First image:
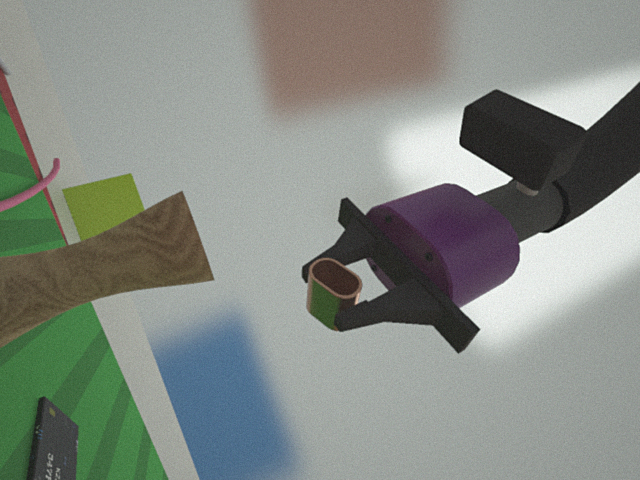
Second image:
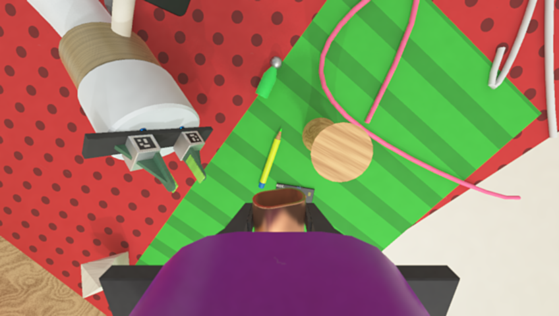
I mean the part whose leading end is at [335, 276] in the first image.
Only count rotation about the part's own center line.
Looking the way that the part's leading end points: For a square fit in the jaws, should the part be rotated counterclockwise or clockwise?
counterclockwise
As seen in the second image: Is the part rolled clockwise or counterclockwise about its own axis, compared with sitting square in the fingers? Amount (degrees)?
counterclockwise, 19°
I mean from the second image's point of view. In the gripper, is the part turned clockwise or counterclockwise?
counterclockwise
